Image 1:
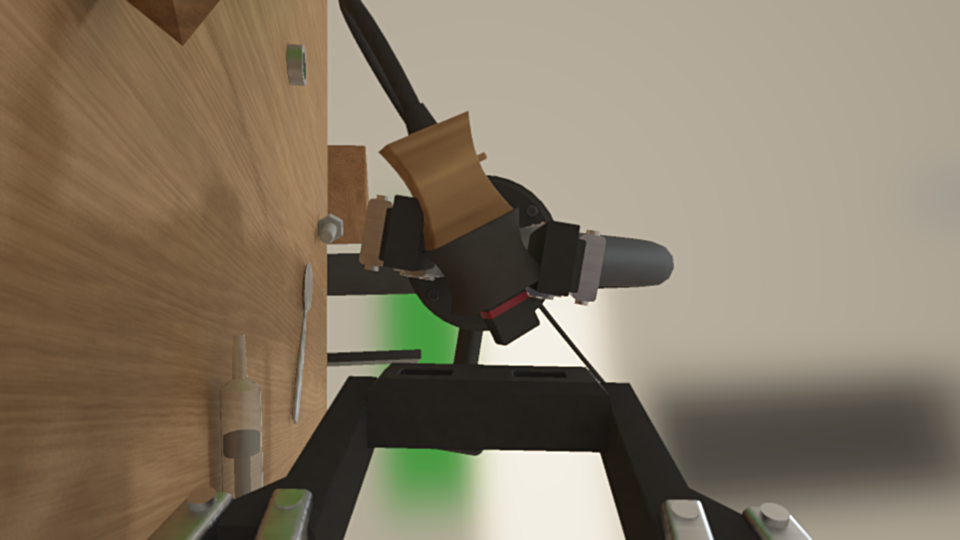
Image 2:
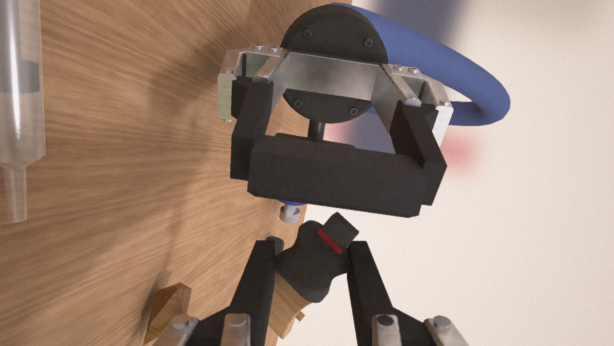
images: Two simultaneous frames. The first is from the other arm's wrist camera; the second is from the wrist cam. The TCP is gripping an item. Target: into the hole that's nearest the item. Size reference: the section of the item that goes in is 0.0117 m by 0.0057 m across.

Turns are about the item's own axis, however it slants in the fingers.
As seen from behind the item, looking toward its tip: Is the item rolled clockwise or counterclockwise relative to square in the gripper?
Counterclockwise
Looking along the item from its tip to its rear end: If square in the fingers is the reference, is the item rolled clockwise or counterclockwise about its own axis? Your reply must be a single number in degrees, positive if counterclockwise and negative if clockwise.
-29
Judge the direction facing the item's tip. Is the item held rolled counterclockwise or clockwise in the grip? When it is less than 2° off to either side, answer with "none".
Clockwise
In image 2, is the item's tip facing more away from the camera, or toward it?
Toward
